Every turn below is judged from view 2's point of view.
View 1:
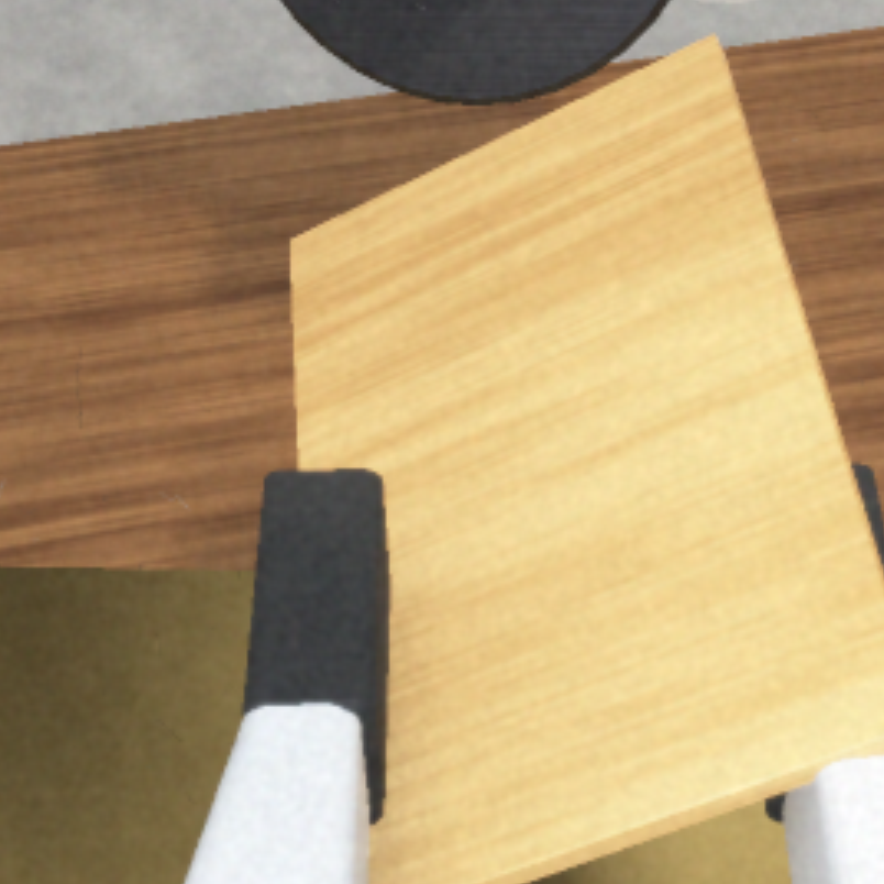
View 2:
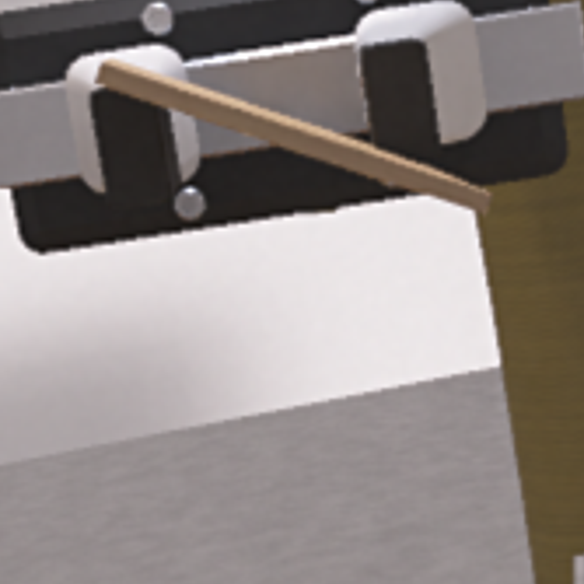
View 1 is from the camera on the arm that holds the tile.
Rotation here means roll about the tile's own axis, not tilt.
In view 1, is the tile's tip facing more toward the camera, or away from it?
away

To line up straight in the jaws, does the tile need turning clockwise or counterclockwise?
counterclockwise

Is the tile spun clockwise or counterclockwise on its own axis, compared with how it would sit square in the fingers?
clockwise
